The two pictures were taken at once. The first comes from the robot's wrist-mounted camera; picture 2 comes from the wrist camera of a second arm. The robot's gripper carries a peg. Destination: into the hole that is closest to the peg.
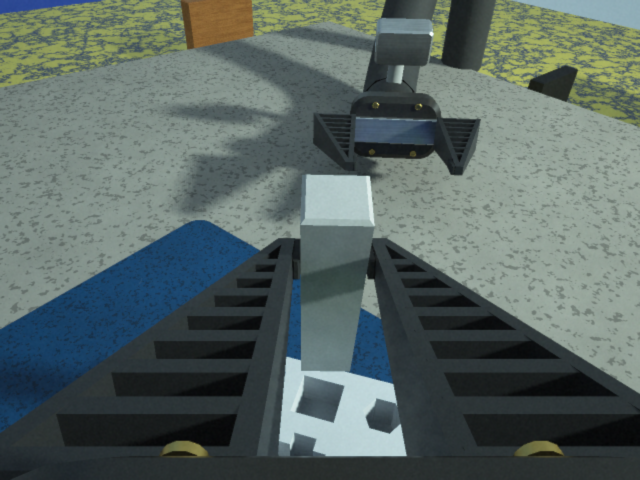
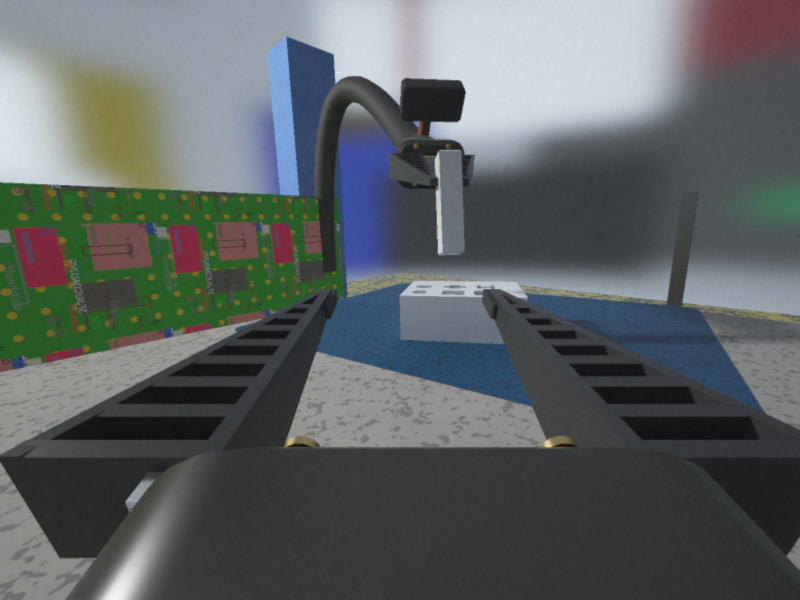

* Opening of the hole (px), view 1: (318, 397)
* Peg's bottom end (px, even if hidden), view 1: (325, 350)
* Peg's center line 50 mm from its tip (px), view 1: (331, 273)
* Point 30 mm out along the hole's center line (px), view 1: (320, 354)
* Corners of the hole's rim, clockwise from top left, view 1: (303, 375), (344, 385), (333, 422), (290, 410)
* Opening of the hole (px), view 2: (453, 292)
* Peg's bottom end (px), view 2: (451, 254)
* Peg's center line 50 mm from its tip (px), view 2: (449, 194)
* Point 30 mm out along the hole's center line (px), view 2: (453, 257)
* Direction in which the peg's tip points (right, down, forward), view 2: [0.04, 1.00, 0.02]
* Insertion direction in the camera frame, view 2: [0.02, 0.98, 0.21]
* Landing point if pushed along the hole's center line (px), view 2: (450, 292)
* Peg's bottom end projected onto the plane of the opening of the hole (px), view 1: (322, 399)
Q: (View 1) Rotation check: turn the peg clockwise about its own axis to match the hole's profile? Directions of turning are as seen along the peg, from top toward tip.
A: Yes
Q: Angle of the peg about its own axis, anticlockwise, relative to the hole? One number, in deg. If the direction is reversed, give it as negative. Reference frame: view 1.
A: 16
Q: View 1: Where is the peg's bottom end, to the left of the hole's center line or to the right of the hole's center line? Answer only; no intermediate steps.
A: Right
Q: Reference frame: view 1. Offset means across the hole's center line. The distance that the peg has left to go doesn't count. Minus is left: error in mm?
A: 1.9 mm
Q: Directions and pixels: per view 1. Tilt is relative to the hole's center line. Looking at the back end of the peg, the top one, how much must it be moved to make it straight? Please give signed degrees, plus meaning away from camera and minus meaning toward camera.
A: +11°
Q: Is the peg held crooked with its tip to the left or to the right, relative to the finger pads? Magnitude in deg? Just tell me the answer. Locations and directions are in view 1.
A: Left, 1°
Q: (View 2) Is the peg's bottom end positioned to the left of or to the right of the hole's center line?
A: Left
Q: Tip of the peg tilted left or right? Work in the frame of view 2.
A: Right
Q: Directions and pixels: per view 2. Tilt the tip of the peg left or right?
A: Left
